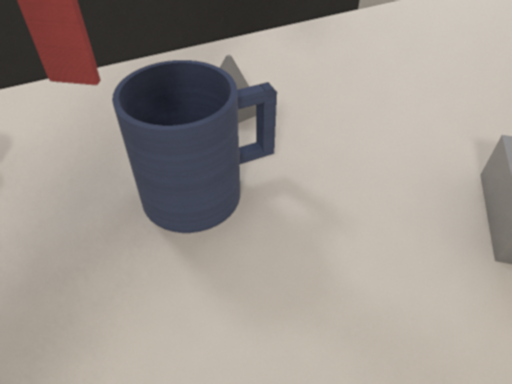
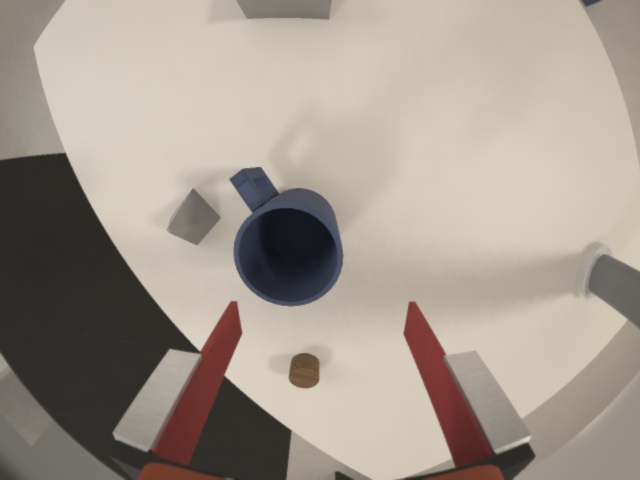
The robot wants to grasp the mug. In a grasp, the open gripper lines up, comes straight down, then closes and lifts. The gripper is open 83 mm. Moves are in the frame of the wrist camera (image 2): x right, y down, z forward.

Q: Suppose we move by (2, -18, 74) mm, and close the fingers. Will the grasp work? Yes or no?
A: No

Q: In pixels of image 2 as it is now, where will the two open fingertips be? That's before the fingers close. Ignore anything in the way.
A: (269, 266) and (378, 267)

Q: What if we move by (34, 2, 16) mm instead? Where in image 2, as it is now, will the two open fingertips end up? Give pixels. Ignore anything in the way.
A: (309, 314) and (450, 309)

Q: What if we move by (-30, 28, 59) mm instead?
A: (226, 328) and (337, 332)

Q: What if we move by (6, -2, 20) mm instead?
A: (259, 304) and (404, 304)

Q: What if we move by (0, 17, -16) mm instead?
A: (233, 361) and (412, 362)

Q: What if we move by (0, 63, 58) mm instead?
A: (267, 372) and (375, 373)

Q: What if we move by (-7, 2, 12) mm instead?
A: (235, 313) and (387, 315)

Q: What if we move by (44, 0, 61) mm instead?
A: (324, 294) and (434, 291)

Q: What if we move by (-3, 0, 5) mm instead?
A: (238, 313) and (397, 315)
